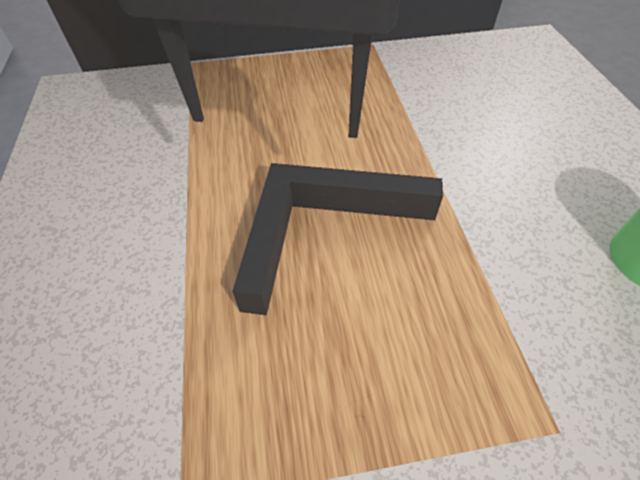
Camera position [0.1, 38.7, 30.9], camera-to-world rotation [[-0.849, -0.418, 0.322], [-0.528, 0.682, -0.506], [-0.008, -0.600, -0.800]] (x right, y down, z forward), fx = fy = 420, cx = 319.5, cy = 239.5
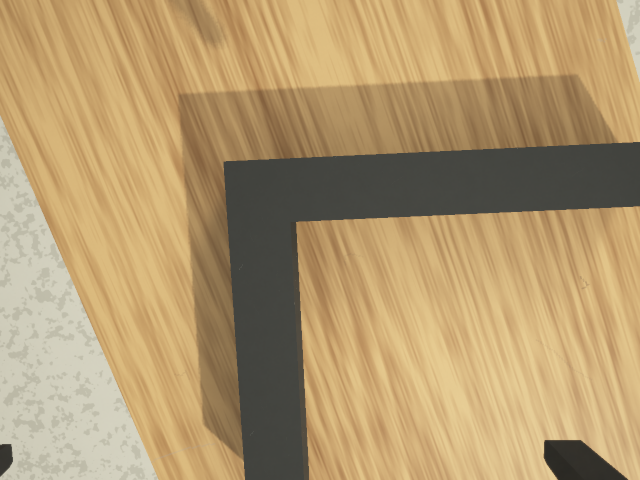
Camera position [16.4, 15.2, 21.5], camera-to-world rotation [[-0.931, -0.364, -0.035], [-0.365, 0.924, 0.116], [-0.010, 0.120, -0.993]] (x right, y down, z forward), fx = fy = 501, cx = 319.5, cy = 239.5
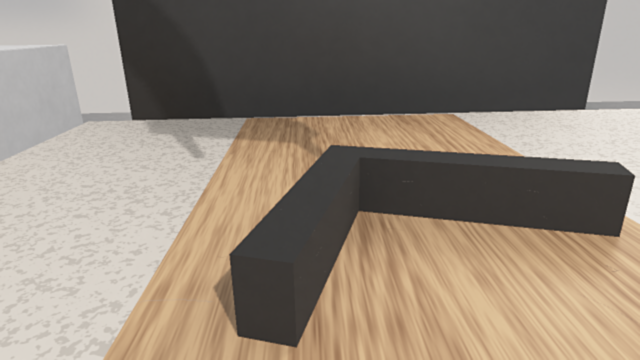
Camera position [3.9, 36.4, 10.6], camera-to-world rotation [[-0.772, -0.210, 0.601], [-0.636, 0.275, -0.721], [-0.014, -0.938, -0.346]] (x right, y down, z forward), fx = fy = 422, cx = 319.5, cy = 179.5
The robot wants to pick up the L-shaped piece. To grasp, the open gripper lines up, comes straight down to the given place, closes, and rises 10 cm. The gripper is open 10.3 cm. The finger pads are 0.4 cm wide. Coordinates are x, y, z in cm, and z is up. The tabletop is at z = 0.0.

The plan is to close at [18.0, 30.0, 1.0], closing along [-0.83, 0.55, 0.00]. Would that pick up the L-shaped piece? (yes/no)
no
